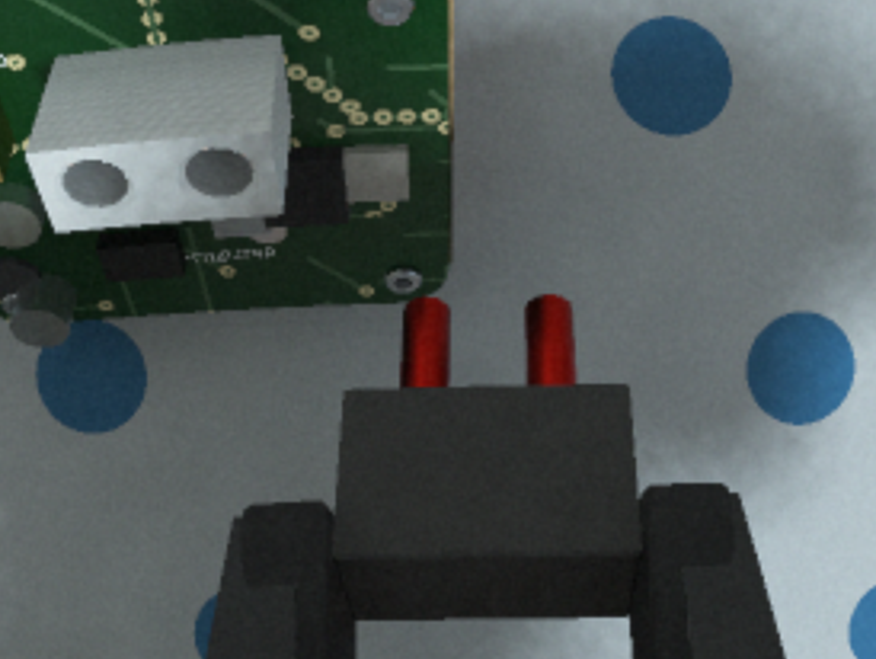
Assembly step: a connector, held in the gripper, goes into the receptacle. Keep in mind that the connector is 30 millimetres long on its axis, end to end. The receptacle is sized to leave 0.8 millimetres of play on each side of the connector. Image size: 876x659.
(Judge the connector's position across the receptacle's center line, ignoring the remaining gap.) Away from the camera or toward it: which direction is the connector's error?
Away from the camera.
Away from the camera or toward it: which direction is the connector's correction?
Toward the camera.
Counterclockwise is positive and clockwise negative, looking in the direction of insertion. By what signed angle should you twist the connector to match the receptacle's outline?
-3.4°
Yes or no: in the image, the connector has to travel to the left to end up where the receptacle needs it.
Yes
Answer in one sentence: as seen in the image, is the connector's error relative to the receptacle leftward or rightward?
Its error is rightward.
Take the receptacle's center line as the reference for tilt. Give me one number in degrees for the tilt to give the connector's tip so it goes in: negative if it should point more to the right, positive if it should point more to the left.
+2.5°
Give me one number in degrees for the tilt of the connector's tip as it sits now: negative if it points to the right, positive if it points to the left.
-2.5°
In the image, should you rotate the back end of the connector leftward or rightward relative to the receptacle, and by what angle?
Rightward, 2.5°
